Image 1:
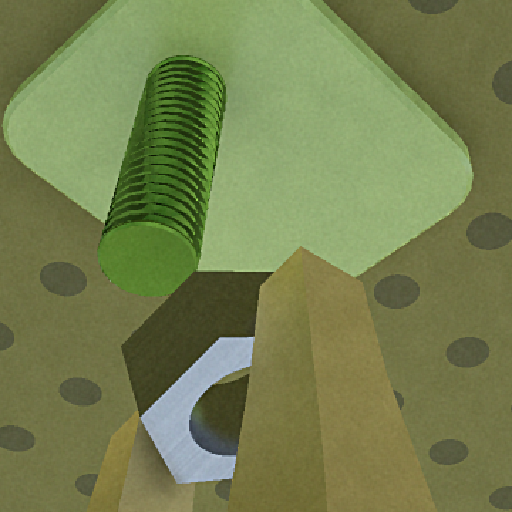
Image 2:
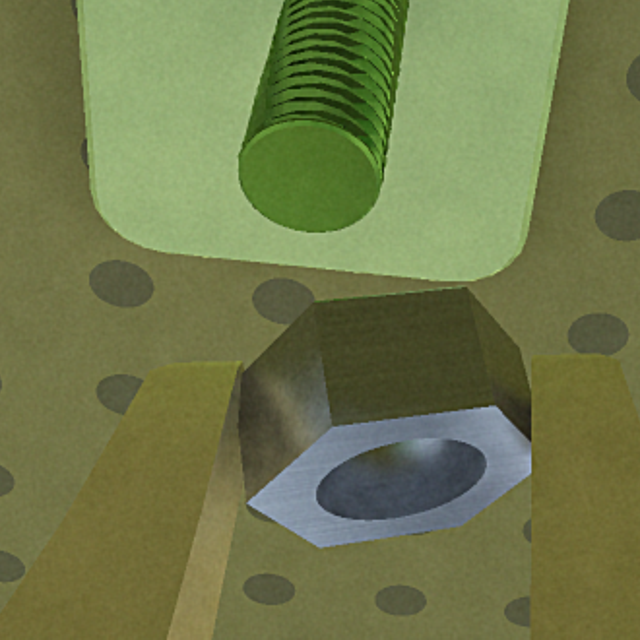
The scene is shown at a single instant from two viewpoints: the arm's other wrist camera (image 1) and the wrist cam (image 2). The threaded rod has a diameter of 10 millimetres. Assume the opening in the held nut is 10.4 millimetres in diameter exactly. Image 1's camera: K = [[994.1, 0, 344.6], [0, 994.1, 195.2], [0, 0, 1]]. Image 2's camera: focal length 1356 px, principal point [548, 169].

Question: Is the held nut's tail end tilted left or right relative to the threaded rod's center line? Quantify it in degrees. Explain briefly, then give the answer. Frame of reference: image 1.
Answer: Leading end at [224, 341]
10 mm back along its center line: [257, 424]
If it were straight, that would be at [213, 431]
The difference has a component of 41.7 px right
At about 12.48 px/mm, that's 41.7 / 12.48 = 3.3 mm
Its tail end leans asin(3.3 / 10) = 19° that way, so its leading end points left
Final answer: Right, 19 degrees
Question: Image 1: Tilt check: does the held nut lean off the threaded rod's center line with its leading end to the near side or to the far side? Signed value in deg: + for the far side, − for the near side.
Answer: +5
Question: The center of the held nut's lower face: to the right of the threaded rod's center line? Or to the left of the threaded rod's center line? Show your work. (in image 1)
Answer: Leading end at [224, 341], threaded rod at [147, 262]
Gap along the axis ≈ 10.4 mm
Pushed straight on, it lands at [234, 262]
Its miss has a component of 85.7 px right
Scale that way ≈ 10.5 px/mm
Offset = 85.7 / 10.5 = 8.2 mm
Final answer: Right
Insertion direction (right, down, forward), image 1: [-0.01, -0.61, 0.79]
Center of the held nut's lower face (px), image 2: [379, 360]
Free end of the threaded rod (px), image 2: [309, 180]
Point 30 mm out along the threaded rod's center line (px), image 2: [229, 550]
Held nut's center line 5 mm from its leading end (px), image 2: [392, 429]
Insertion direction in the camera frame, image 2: [-0.01, -0.61, 0.80]
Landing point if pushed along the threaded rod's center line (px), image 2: [393, 253]
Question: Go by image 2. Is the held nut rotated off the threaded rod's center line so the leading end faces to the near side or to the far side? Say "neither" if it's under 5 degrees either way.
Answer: Near side
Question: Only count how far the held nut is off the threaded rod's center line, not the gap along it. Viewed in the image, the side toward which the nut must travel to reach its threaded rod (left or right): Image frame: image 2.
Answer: Left
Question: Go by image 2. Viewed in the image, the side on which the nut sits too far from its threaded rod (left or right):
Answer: Right
